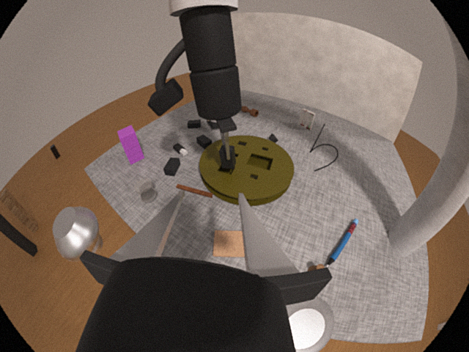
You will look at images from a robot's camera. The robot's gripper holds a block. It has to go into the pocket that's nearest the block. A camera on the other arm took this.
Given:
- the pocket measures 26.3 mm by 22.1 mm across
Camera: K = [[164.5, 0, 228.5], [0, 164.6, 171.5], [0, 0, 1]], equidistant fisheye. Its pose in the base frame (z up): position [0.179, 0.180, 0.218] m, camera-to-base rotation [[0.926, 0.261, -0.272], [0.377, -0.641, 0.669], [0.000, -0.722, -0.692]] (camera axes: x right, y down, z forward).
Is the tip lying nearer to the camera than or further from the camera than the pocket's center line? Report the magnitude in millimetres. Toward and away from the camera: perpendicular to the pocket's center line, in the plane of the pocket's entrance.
Unclear from this view: somewhere between 9 mm nearer and 2 mm further. I'd look again from closer, or from another side.
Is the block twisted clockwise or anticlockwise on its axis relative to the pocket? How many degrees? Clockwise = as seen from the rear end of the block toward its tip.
Can't tell exactly from this view: probably between 9° clockwise and 22° anticlockwise. A closer look or another angle would help.
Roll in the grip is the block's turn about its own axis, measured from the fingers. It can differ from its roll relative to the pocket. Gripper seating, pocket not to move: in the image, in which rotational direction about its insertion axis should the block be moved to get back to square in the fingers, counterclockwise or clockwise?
Counterclockwise
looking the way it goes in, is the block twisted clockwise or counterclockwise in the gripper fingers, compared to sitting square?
clockwise
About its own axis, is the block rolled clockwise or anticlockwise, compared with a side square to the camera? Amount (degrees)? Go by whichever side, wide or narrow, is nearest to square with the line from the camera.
Unclear from this view: somewhere between 39° clockwise and 9° clockwise. A closer look or another angle would help.
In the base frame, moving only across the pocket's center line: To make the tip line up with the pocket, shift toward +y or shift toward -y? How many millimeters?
Can't tell exactly from this view: probably between 7 mm -y and 4 mm +y. A closer look or another angle would help.
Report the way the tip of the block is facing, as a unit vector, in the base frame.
[0.10, 0.06, -0.99]
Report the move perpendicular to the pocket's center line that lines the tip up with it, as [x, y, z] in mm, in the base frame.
[-5.3, -0.1, 0.0]
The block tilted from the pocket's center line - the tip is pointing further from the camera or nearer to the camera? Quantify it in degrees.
Unclear from this view: somewhere between 7° nearer and 21° further. I'd look again from closer, or from another side.
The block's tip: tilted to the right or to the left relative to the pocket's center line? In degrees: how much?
Unclear from this view: somewhere between 14° left and 14° right. I'd look again from closer, or from another side.
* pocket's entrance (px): (226, 168)
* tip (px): (229, 165)
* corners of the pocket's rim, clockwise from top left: (222, 163), (235, 166), (231, 174), (217, 170)
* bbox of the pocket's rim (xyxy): [217, 163, 235, 174]
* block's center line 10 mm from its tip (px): (228, 160)
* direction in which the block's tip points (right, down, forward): [0.11, 0.70, 0.70]
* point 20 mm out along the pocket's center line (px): (226, 160)
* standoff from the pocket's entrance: 10 mm
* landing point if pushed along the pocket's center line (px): (229, 169)
